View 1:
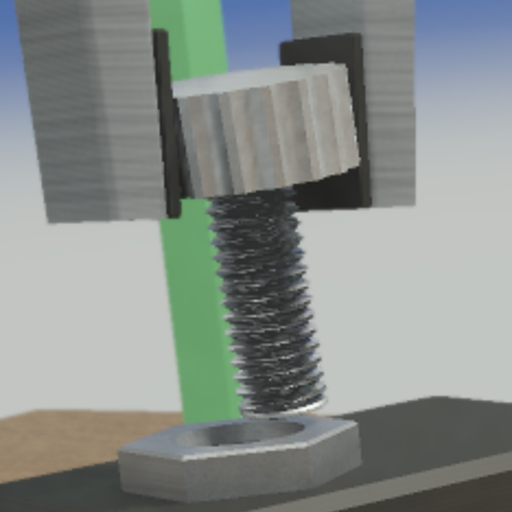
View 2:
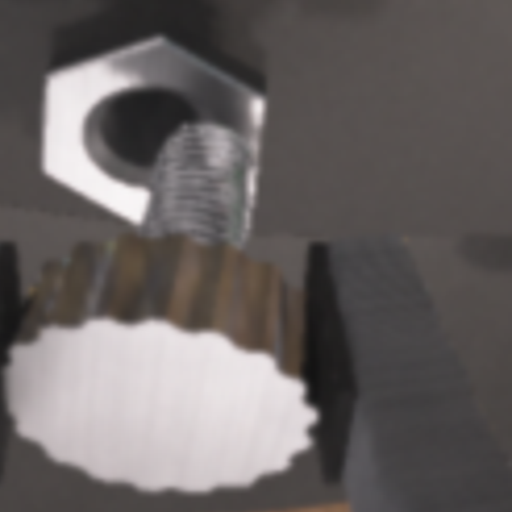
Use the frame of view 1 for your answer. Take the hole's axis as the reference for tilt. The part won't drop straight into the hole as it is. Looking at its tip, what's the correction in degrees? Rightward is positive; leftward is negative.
-3°

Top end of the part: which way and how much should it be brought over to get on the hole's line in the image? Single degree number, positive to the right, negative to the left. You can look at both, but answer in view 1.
3°

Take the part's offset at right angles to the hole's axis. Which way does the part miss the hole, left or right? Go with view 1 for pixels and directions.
right

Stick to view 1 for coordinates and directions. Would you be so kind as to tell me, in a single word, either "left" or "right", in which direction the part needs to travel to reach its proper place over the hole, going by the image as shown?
left

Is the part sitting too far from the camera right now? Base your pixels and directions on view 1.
Yes

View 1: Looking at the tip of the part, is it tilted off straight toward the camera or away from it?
Away
